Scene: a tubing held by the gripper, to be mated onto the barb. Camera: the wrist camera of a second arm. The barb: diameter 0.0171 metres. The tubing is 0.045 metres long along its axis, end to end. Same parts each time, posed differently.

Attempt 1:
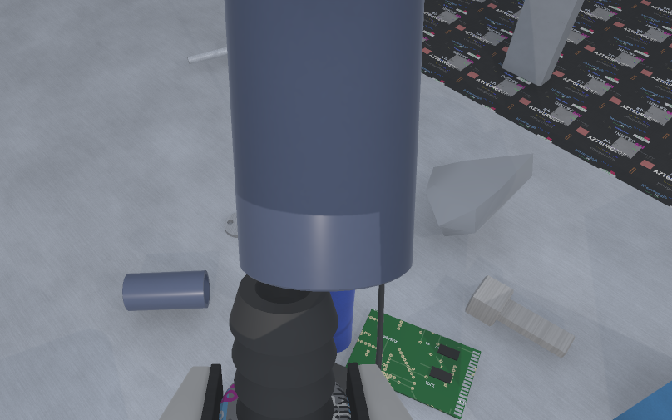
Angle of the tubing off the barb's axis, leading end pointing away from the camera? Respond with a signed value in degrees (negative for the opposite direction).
-14
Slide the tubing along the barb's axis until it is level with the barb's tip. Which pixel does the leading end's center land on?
(322, 319)
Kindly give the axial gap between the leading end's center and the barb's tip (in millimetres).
10

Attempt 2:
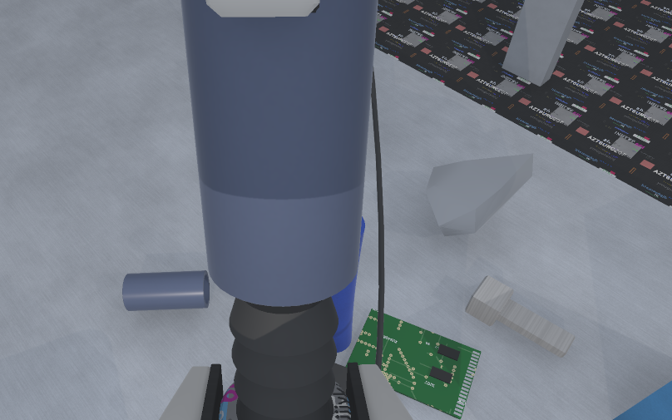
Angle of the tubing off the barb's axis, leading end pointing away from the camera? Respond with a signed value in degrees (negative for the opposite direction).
0
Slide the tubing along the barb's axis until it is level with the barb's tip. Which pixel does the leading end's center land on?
(283, 286)
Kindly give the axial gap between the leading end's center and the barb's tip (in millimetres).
4

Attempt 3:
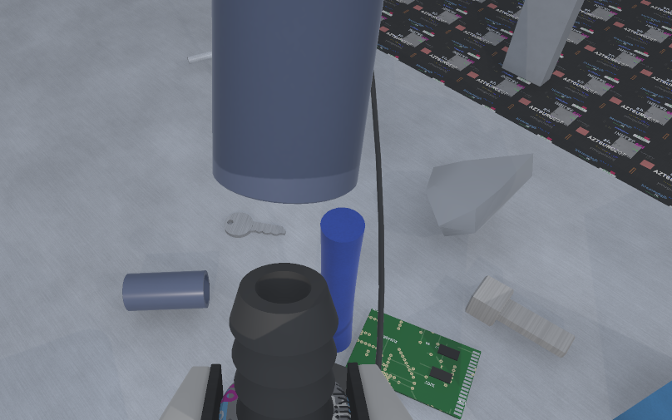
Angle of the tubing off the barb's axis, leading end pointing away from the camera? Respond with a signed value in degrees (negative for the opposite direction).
-1
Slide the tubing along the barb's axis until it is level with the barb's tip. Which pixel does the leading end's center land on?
(285, 255)
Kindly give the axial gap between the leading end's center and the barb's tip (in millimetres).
14

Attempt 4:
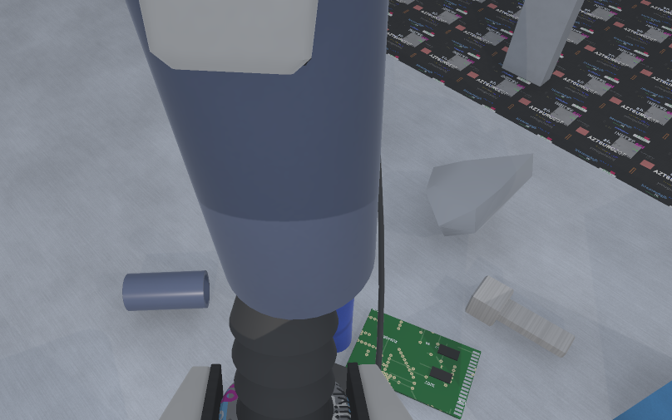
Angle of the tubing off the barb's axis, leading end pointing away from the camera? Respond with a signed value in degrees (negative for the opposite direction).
23
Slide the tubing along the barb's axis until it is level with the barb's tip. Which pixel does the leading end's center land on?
(298, 287)
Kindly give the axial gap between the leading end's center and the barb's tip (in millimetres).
6

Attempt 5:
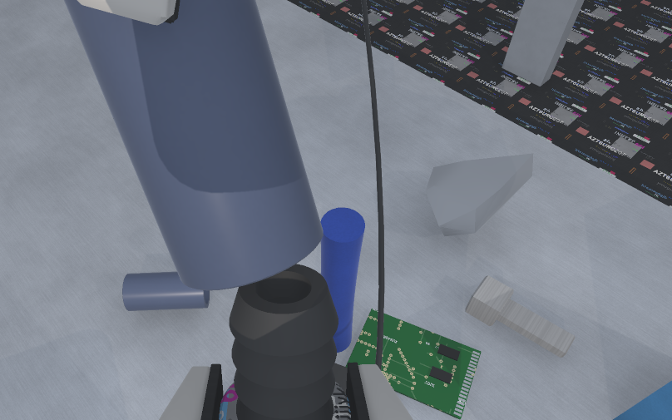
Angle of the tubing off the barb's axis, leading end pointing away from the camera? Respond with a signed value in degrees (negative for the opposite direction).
-10
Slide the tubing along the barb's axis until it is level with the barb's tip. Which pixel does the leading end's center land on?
(253, 284)
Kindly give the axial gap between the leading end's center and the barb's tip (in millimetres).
6

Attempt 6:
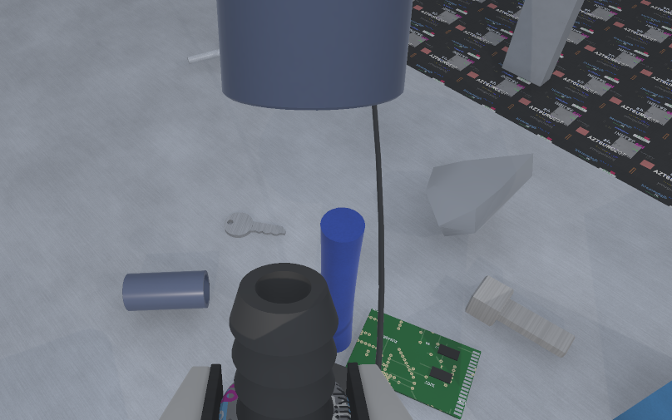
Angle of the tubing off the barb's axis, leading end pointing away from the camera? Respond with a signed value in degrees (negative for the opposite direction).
-3
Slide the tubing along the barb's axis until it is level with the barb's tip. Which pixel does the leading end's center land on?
(308, 286)
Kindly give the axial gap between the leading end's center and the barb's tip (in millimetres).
29

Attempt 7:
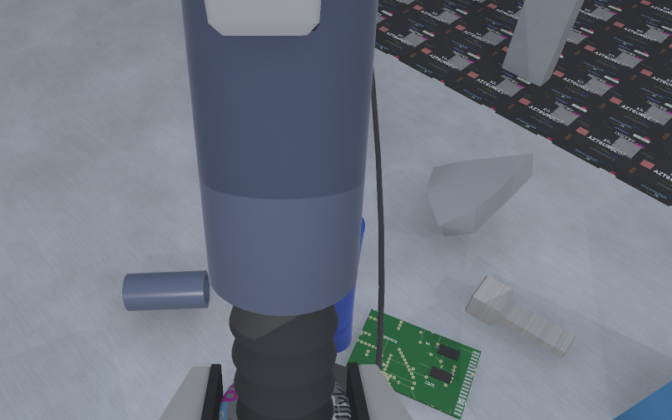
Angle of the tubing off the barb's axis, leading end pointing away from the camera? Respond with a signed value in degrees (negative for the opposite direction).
0
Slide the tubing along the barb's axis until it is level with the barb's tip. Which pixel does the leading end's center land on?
(283, 286)
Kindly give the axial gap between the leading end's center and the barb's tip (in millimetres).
3

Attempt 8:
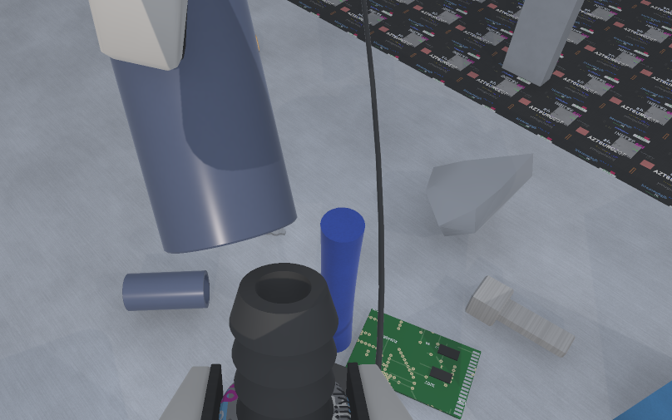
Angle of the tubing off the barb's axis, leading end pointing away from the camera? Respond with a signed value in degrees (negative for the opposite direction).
-21
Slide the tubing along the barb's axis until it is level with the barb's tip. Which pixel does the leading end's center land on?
(233, 257)
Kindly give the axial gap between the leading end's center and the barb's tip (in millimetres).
4
